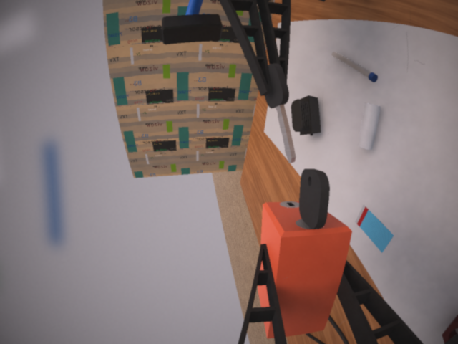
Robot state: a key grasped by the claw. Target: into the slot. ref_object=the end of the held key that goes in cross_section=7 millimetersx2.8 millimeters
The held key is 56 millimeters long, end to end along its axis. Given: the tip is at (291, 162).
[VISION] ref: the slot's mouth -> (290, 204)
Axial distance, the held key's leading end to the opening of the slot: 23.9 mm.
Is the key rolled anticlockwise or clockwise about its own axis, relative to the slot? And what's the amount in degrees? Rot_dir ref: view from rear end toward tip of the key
Unclear from this view: probably between 20° clockwise and 18° anticlockwise. I'd look again from closer, or from another side.

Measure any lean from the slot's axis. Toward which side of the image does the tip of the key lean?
Right

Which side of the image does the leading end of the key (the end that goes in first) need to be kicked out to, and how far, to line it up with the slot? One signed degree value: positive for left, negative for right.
13°

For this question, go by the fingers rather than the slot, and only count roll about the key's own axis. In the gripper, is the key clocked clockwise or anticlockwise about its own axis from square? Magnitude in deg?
Hard to tell from this view: probably between 34° clockwise and 5° anticlockwise. A closer look or another angle would help.
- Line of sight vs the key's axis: 82°
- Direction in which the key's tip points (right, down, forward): [0.23, 0.96, 0.12]
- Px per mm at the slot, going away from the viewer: 0.5
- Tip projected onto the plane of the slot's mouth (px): (289, 203)
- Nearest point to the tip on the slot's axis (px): (292, 162)
